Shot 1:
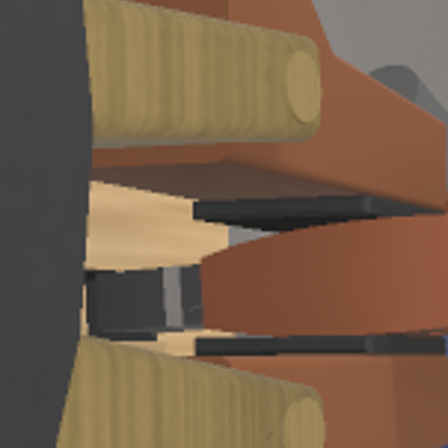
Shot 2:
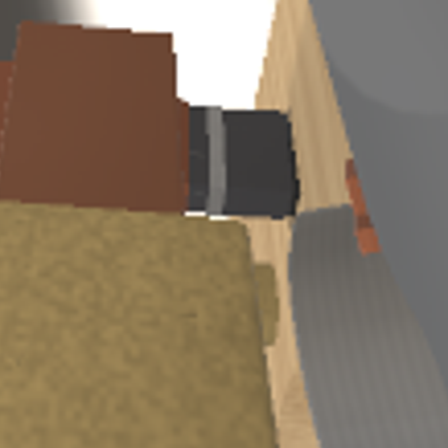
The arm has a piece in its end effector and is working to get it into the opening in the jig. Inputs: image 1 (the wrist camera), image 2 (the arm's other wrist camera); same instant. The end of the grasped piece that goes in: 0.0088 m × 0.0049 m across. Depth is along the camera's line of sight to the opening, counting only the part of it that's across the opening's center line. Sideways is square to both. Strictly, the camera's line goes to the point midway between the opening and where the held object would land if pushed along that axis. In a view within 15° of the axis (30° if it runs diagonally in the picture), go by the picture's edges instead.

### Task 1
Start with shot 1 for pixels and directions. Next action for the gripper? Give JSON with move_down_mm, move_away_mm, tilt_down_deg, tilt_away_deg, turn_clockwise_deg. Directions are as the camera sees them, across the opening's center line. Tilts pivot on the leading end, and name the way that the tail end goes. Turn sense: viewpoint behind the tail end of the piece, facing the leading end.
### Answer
{"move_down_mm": 0.1, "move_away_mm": -0.2, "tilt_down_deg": 2, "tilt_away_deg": -1, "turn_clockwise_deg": -1}
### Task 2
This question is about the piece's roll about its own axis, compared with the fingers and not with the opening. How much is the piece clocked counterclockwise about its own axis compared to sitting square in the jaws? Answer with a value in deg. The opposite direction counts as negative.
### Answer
0
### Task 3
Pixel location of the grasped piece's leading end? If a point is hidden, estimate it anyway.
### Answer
[126, 304]
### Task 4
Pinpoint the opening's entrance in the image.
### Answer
[122, 305]
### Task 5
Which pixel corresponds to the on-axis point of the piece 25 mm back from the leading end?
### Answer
[395, 282]
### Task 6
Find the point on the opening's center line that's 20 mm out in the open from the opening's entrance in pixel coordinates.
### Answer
[333, 295]
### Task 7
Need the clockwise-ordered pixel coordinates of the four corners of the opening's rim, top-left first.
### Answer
[86, 271], [153, 276], [155, 337], [89, 337]
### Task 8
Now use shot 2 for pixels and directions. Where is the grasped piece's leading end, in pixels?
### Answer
[286, 164]
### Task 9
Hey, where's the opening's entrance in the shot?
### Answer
[289, 165]
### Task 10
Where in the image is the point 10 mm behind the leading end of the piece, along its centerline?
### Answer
[186, 157]
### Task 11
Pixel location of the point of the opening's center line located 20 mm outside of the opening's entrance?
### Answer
[90, 152]
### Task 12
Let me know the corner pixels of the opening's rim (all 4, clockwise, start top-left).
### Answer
[288, 108], [300, 193], [290, 225], [279, 140]
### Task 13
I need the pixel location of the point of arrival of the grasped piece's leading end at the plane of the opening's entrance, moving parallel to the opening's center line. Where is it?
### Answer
[288, 164]
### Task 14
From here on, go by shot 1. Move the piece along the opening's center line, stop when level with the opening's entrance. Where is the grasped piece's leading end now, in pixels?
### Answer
[123, 304]
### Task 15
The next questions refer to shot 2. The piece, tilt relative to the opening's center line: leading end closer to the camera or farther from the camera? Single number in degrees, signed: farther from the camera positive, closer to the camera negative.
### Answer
-2
